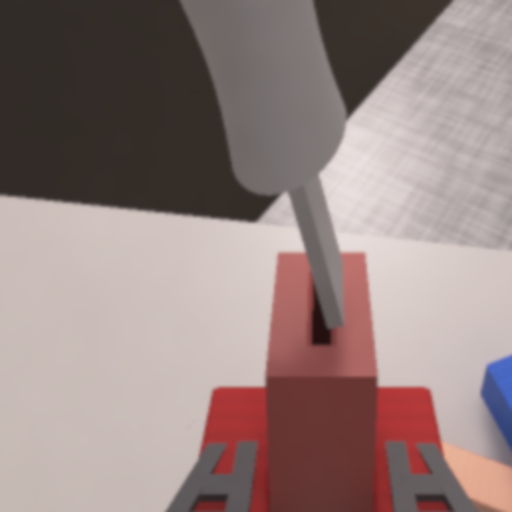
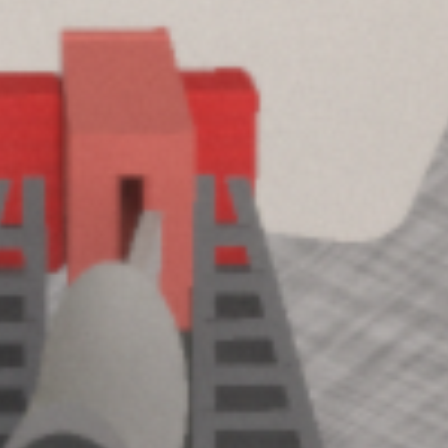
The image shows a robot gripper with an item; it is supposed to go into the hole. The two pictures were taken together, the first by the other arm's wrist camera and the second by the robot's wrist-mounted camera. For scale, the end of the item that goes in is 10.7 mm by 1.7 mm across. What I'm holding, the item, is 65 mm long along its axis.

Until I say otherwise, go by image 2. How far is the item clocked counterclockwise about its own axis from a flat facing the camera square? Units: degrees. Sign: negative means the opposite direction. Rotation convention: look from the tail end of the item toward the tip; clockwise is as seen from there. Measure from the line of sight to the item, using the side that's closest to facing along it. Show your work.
Across its tip, its midline runs from [142, 260] to [160, 262]
Square to the camera, that would run from [143, 258] to [160, 263]
So it's rolled about 12° counterclockwise
Answer: 12

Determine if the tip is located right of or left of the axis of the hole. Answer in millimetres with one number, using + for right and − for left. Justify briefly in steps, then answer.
Tip at [151, 261], hole at [131, 234]
Gap along the axis ≈ 2.6 mm
Pushed straight in, it lands at [149, 246]
Its miss has a component of 15.6 px right
Scale that way ≈ 11.0 px/mm
Offset = 15.6 / 11.0 = 1.4 mm
Answer: 1.4

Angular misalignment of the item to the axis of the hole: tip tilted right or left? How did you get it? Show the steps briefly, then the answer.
Tip at [151, 261]
20 mm back along its center line: [113, 395]
If it were straight, that would be at [175, 399]
The difference has a component of 59.8 px left
At about 13.02 px/mm, that's 59.8 / 13.02 = 4.6 mm
Its tail end leans asin(4.6 / 20) = 13° that way, so its tip points right
Answer: right

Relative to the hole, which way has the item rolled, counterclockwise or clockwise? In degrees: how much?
clockwise, 1°

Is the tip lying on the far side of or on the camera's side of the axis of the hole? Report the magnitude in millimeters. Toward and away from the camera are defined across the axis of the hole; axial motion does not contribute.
far side, 1.5 mm
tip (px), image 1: [336, 294]
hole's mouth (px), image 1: [321, 305]
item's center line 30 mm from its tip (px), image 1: [264, 38]
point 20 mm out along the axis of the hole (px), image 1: [321, 146]
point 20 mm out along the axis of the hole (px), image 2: [151, 365]
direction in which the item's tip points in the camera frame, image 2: [0.24, -0.31, 0.92]
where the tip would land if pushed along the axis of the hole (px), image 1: [336, 313]
